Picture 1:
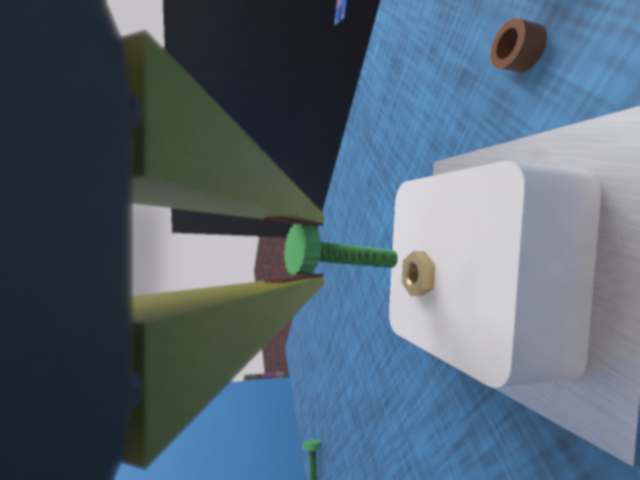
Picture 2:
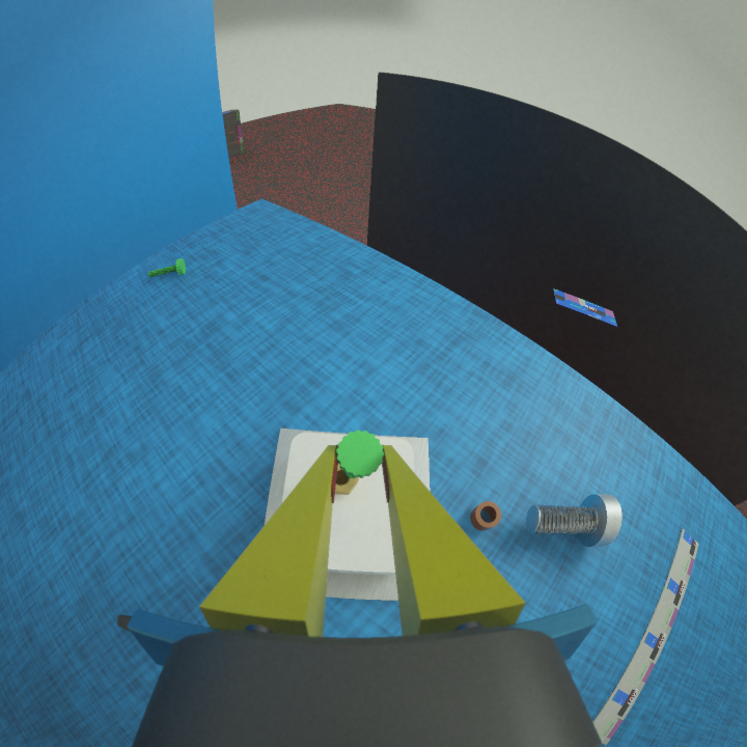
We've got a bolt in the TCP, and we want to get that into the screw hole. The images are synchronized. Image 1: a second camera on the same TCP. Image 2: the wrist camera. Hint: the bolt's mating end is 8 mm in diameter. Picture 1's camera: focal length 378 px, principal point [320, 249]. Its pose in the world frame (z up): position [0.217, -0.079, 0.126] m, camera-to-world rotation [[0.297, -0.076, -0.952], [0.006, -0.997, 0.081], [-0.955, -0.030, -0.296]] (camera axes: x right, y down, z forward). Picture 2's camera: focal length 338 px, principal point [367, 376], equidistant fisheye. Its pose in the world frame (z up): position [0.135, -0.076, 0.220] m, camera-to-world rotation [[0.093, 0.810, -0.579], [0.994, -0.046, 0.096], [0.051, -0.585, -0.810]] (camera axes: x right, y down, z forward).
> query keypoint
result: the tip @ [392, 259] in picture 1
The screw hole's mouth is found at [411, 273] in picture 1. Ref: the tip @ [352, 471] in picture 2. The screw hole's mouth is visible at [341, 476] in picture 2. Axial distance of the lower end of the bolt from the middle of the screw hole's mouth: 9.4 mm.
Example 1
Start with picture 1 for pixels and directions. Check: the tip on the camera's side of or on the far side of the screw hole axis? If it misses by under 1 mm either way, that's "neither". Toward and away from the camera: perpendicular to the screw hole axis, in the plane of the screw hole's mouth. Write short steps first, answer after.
Picture 1: tip at [392, 259], screw hole at [411, 273]
Picture 2: tip at [352, 471], screw hole at [341, 476]
Let g be the gap along the axis, d the offset away from picture 1's camera, and s the offset downward in picture 1
s ≈ -6.0 mm
In picture 1 it looks 7.8 mm out along the axis: 0.86 g + 0.51 d + 0.01 s = 7.8
In picture 2 it looks 2.4 mm out along the axis: 0.32 g + 0.95 d + 0.04 s = 2.4
Solving: g = 9.4 mm, d = -0.4 mm
Answer: neither
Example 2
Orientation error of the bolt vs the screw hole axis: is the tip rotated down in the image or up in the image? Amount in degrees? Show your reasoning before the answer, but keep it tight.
Tip at [392, 259]
30 mm back along its center line: [330, 252]
If it were straight, that would be at [324, 257]
The difference has a component of 4.6 px up in the image
At about 2.55 px/mm, that's 4.6 / 2.55 = 1.8 mm
Its rear end leans asin(1.8 / 30) = 3° that way, so its tip points down in the image
Answer: down, 3 degrees
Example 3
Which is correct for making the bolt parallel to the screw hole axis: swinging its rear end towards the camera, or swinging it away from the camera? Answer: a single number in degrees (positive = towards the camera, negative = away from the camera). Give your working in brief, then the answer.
If it were straight, the bolt would be seen about 62° from end-on
It's seen about 52° from end-on
Its rear end leans 62 - 52 = 10° towards the camera, so its tip points away from the camera
Answer: -10
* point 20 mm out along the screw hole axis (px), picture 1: [369, 273]
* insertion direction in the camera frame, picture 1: [0.95, 0.03, 0.30]
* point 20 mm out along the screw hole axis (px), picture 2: [340, 464]
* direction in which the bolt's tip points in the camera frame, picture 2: [-0.12, 0.44, 0.89]
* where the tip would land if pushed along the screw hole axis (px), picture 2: [351, 477]
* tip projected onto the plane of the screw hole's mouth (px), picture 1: [412, 259]
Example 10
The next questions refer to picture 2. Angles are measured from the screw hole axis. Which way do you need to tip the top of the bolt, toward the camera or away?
away
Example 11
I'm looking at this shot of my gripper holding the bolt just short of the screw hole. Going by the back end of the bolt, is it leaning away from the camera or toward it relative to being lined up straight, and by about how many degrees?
Toward the camera, 10°
